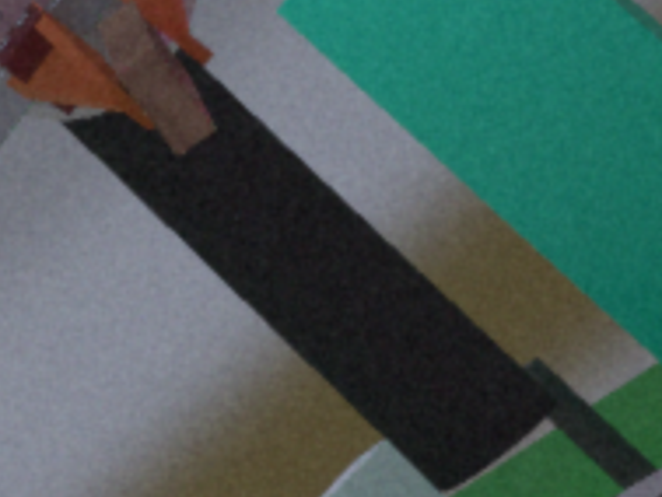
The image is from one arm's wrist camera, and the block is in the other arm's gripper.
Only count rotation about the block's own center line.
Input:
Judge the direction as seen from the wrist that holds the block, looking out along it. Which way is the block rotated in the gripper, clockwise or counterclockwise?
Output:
Counterclockwise

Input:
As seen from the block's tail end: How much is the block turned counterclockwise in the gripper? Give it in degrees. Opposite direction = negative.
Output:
13

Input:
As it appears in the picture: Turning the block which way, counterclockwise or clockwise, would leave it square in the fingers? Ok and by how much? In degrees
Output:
13° counterclockwise

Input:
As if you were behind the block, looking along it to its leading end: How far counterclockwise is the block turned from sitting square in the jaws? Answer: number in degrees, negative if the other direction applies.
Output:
13

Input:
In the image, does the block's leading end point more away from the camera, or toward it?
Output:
Toward
